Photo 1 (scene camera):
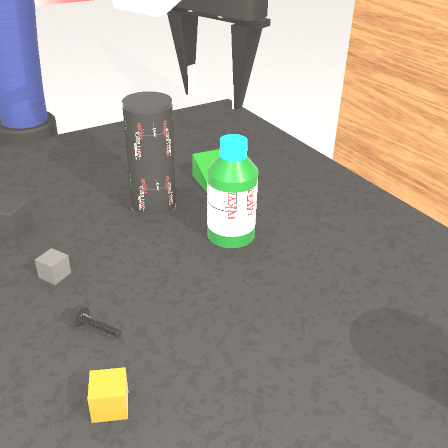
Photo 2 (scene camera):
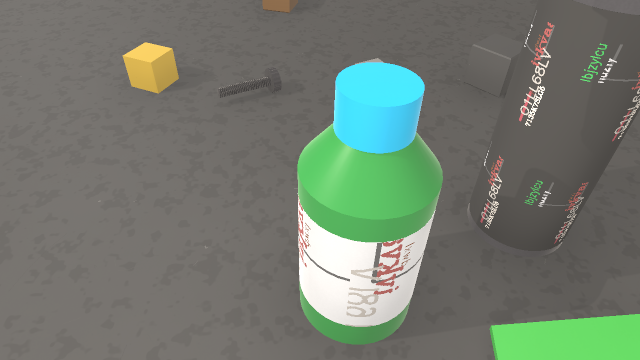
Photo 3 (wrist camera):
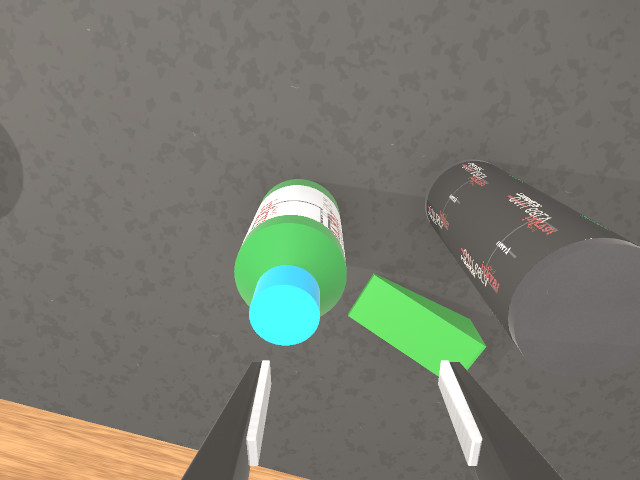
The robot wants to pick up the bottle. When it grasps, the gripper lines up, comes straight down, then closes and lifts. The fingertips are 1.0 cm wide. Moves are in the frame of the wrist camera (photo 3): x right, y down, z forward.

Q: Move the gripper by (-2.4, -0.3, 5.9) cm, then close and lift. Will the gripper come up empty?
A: Yes.

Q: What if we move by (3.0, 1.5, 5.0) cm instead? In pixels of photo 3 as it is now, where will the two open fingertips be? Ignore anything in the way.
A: (353, 370) and (475, 370)

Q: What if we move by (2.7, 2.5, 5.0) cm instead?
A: (346, 393) and (468, 392)
